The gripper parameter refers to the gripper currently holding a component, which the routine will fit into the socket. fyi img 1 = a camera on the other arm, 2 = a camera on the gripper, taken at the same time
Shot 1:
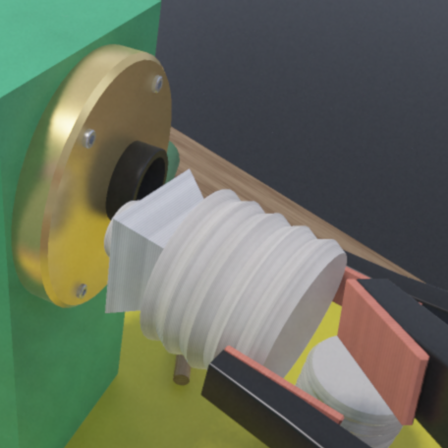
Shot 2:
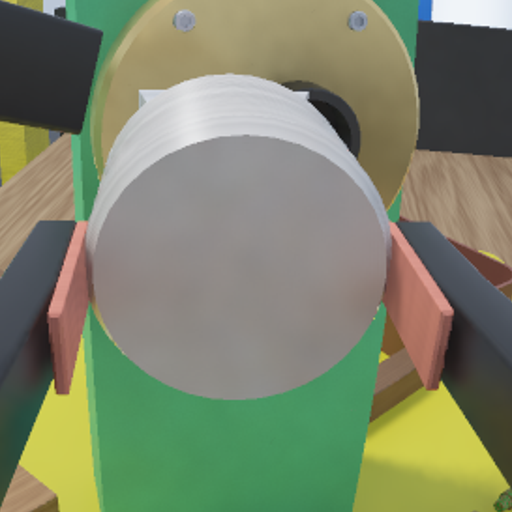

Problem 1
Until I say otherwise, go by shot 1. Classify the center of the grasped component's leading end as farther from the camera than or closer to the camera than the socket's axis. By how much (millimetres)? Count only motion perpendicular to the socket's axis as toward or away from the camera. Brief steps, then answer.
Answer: Shot 1: leading end at (123, 228), socket at (150, 190)
Shot 2: leading end at (220, 158), socket at (308, 146)
Let g be the gap along the axis, d the offset away from shot 1's camera, and s the offset downward in shot 1
s ≈ 15.6 mm
In shot 1 it looks -3.9 mm out along the axis: 0.95 g + 0.32 d - 0.01 s = -3.9
In shot 2 it looks -15.2 mm out along the axis: 0.45 g + 0.89 d + 0.01 s = -15.2
Solving: g = 2.3 mm, d = -18.4 mm
=> 18.4 mm closer
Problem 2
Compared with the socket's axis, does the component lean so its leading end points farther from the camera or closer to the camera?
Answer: farther
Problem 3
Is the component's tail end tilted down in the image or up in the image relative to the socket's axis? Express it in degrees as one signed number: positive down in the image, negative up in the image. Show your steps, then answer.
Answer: Leading end at (123, 228)
50 mm back along its center line: (251, 300)
If it were straight, that would be at (264, 283)
The difference has a component of 19.2 px down in the image
At about 3.27 px/mm, that's 19.2 / 3.27 = 5.9 mm
Its tail end leans asin(5.9 / 50) = 7° that way, so its leading end points up in the image
=> +7
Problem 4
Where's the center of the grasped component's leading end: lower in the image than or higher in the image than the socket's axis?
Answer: lower
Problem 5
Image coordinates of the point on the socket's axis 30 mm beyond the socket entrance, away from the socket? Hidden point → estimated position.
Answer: (227, 218)
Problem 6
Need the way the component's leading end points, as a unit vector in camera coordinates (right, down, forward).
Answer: [-0.76, -0.48, 0.43]
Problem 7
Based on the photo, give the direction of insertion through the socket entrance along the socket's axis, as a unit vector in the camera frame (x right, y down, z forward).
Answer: [-0.87, -0.38, 0.31]
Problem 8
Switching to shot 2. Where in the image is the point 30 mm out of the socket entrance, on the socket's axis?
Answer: (355, 184)
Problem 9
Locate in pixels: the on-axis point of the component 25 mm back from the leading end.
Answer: (226, 192)
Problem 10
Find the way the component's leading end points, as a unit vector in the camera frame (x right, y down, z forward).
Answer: [0.00, -0.41, 0.91]
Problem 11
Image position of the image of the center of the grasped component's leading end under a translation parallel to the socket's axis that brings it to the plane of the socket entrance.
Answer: (218, 155)
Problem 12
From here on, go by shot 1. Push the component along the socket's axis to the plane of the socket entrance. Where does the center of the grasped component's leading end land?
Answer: (118, 226)
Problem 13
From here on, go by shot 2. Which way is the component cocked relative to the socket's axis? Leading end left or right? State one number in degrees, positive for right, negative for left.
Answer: +11
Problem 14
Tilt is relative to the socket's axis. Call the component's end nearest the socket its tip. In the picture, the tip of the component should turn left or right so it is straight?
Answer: left
